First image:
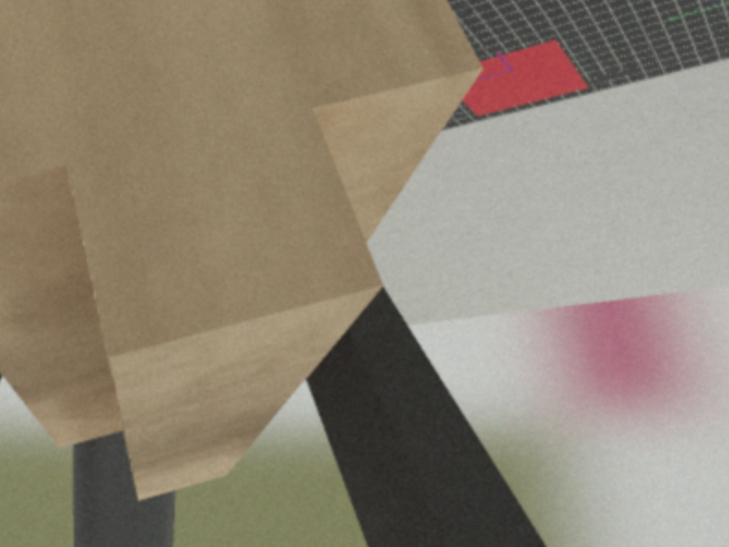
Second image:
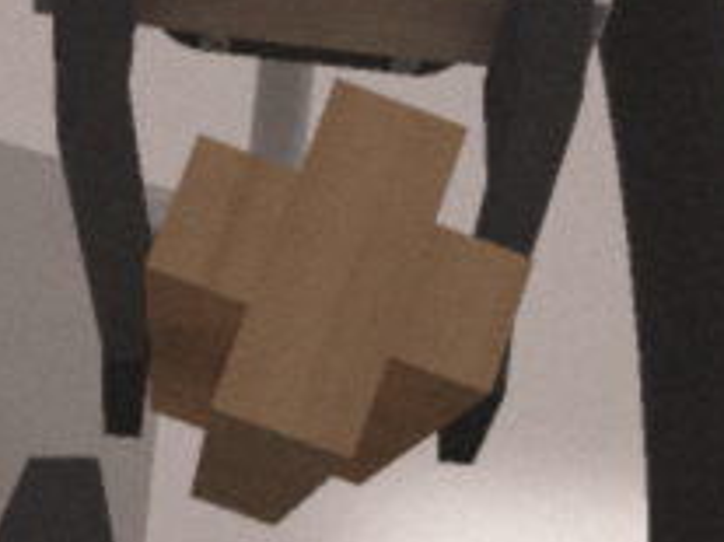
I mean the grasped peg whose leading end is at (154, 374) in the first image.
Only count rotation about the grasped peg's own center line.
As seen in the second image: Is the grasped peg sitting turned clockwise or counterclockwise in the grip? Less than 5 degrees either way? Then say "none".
clockwise

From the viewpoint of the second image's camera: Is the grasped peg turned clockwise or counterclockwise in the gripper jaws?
clockwise

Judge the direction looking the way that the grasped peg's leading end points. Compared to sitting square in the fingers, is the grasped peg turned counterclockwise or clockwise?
counterclockwise

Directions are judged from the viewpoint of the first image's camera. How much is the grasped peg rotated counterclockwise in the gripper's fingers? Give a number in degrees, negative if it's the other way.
15
